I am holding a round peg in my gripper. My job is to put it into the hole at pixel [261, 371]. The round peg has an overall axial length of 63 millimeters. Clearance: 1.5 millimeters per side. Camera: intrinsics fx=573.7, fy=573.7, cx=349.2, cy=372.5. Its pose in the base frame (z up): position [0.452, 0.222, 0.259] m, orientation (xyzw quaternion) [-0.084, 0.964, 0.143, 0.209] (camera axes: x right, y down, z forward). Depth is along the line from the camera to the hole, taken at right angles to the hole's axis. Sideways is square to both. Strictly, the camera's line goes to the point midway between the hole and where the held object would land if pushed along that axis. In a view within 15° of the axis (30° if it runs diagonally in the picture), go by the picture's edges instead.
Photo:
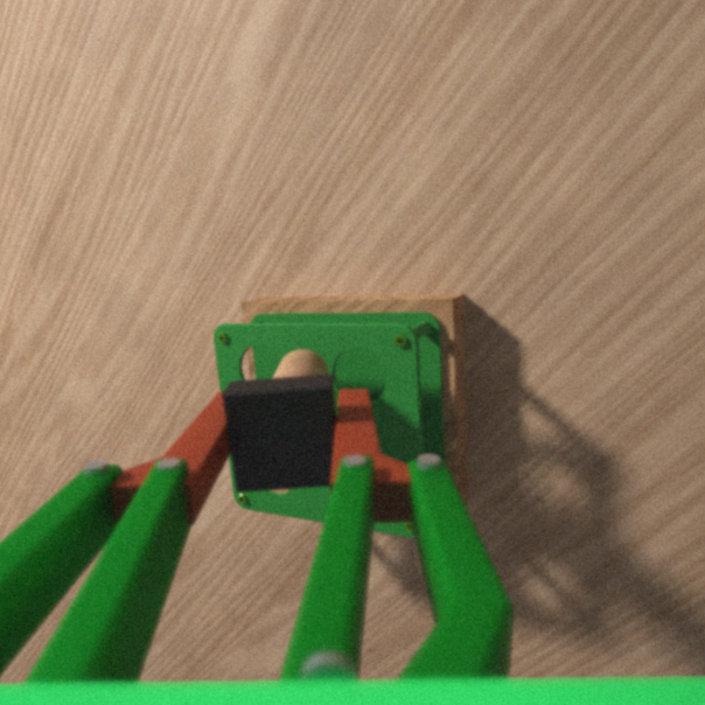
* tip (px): x=303, y=374
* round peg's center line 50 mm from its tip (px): x=287, y=424
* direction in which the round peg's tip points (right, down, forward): [0.01, -0.28, 0.96]
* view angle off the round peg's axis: 17°
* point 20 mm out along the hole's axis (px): x=230, y=384
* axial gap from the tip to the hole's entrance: 8.0 mm
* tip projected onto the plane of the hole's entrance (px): x=314, y=368
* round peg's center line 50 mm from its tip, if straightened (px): x=216, y=416
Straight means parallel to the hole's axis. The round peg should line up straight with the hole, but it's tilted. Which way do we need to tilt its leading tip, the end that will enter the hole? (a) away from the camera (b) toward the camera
b
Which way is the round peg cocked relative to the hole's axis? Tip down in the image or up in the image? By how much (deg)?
up, 12°
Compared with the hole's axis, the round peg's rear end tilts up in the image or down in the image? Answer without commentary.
down
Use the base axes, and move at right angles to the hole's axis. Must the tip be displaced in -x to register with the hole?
no
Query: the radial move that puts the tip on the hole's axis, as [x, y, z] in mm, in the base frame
[23.1, 6.4, 0.0]
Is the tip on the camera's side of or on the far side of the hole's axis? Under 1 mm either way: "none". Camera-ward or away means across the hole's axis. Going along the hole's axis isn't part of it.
camera's side
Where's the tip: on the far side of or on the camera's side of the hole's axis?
camera's side
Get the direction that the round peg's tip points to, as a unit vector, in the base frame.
[0.42, 0.04, -0.91]
